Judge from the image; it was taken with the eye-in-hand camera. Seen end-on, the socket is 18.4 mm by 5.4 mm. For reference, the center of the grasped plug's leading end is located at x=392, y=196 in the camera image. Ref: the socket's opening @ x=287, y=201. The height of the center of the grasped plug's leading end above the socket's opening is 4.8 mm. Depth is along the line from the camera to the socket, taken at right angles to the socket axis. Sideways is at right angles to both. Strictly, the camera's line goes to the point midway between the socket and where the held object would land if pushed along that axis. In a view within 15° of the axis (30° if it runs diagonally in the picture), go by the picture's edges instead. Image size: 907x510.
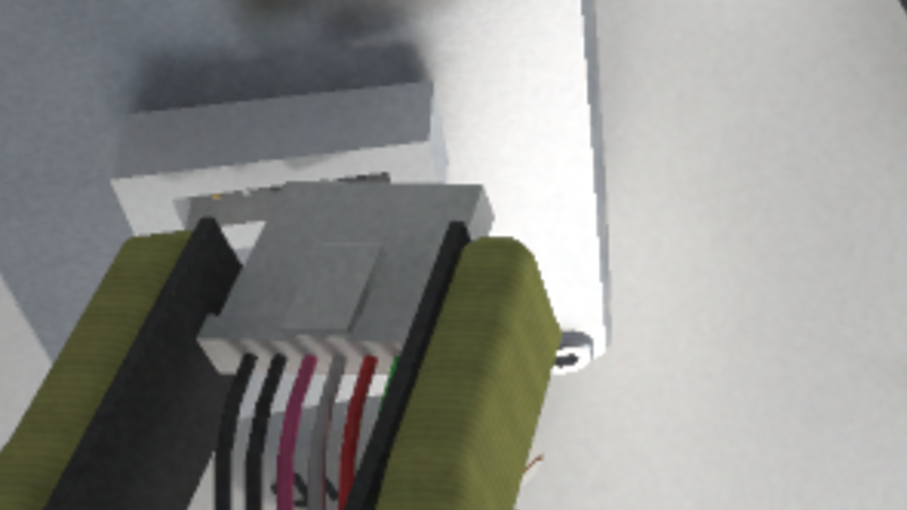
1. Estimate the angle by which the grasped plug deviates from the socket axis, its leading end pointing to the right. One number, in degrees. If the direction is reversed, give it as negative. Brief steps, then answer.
Leading end at x=392, y=196
10 mm back along its center line: x=350, y=299
If it were straight, that would be at x=382, y=299
The difference has a component of 32.4 px to the left
At about 12.75 px/mm, that's 32.4 / 12.75 = 2.5 mm
Its rear end leans asin(2.5 / 10) = 14° that way, so its leading end points to the right
Answer: 14
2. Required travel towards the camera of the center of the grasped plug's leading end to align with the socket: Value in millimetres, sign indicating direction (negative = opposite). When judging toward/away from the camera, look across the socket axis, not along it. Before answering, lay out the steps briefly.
Leading end at x=392, y=196, socket at x=287, y=201
Gap along the axis ≈ 4.8 mm
Pushed straight in, it lands at x=397, y=152
Its miss has a component of 48.7 px nearer to the camera
Scale that way ≈ 6.31 px/mm
Offset = 48.7 / 6.31 = 7.7 mm
Answer: -7.7
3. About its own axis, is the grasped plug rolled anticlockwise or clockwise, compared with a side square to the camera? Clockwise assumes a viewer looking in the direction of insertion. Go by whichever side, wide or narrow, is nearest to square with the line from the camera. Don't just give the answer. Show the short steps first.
Across its leading end, its midline runs from x=295, y=195 to x=490, y=198
Square to the camera, that would run from x=291, y=169 to x=489, y=223
So it's rolled about 26° anticlockwise
Answer: anticlockwise
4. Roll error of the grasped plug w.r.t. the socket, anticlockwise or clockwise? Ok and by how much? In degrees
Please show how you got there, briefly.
Across its leading end, its midline runs from x=295, y=195 to x=490, y=198
Matched to the socket, that would run from x=291, y=187 to x=492, y=205
So it's rolled about 7° anticlockwise
Answer: anticlockwise, 7°
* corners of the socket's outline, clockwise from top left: x=171, y=199, x=388, y=171, x=395, y=203, x=184, y=231
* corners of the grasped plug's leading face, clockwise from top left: x=286, y=179, x=484, y=182, x=496, y=213, x=303, y=210
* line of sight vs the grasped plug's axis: 60°
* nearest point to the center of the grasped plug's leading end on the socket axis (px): x=279, y=247
